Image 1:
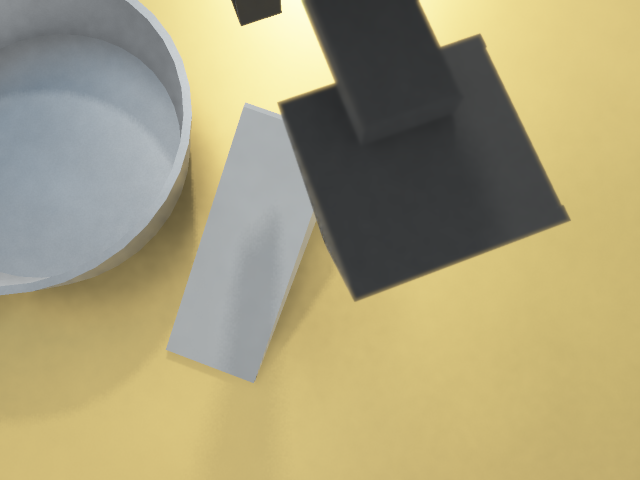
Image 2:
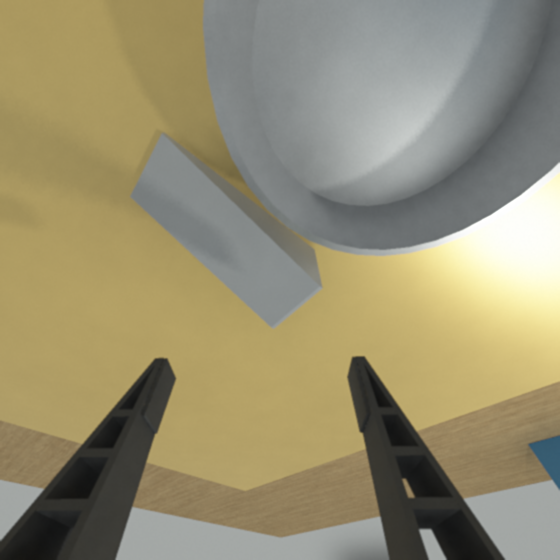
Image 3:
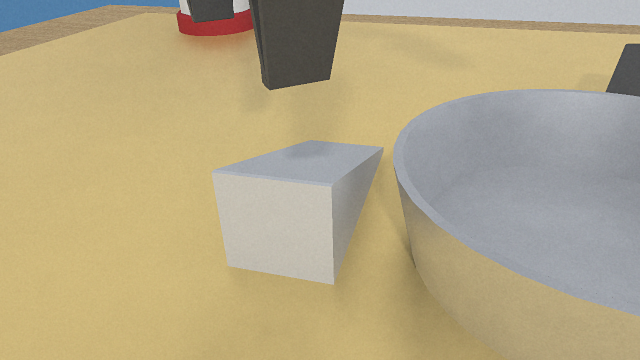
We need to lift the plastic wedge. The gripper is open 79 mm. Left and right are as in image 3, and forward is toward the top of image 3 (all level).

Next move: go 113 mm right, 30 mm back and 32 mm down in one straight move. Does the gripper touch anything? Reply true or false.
false
